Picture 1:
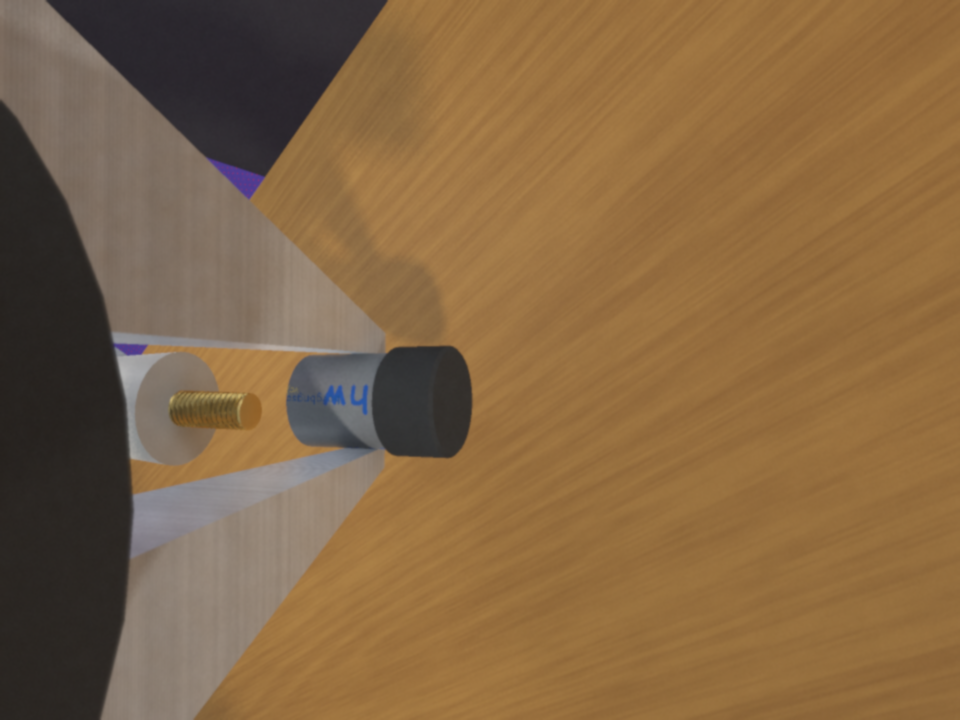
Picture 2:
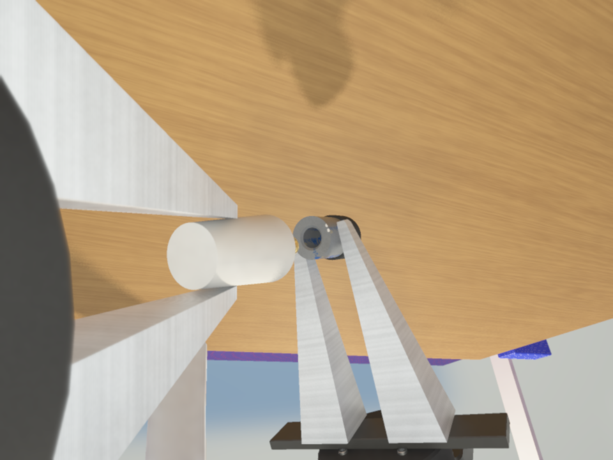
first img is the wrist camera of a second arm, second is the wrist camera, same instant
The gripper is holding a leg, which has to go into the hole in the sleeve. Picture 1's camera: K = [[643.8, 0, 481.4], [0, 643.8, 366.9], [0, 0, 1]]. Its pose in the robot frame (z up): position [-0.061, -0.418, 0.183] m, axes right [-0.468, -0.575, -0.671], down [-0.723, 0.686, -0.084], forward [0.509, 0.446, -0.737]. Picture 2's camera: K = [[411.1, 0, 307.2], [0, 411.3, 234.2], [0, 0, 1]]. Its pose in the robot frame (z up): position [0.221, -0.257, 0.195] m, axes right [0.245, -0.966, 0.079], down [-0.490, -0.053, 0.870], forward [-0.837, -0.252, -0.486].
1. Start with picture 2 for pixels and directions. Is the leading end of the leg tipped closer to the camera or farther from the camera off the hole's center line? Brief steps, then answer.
If it were straight, the leg would be seen about 32° from end-on
It's seen about 30° from end-on
Its tail end leans 32 - 30 = 2° closer to the camera, so its leading end points farther from the camera
Answer: farther

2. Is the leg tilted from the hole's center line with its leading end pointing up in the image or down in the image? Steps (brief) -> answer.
Leading end at (290, 245)
50 mm back along its center line: (226, 252)
If it were straight, that would be at (223, 249)
The difference has a component of 3.4 px down in the image
At about 2.55 px/mm, that's 3.4 / 2.55 = 1.3 mm
Its tail end leans asin(1.3 / 50) = 1° that way, so its leading end points up in the image
Answer: up

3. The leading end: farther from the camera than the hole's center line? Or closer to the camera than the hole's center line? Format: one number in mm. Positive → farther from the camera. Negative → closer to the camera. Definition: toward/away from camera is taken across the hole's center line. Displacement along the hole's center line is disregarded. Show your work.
Picture 2: leading end at (290, 245), hole at (311, 237)
Picture 1: leading end at (251, 411), hole at (314, 400)
Let g be the gap along the axis, d the offset away from picture 2's camera, and s the offset downward in picture 2
s ≈ 3.7 mm
In picture 2 it looks 10.3 mm out along the axis: 0.49 g + 0.87 d - 0.02 s = 10.3
In picture 1 it looks 15.9 mm out along the axis: 0.83 g - 0.15 d + 0.54 s = 15.9
Solving: g = 17.2 mm, d = 2.3 mm
Answer: 2.3
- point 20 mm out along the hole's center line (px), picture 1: (250, 399)
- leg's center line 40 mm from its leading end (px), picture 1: (129, 406)
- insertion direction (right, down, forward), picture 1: [0.94, -0.01, -0.33]
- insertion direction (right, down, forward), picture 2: [0.50, 0.00, 0.87]
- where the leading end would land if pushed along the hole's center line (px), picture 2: (307, 244)
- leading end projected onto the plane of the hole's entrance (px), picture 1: (307, 412)
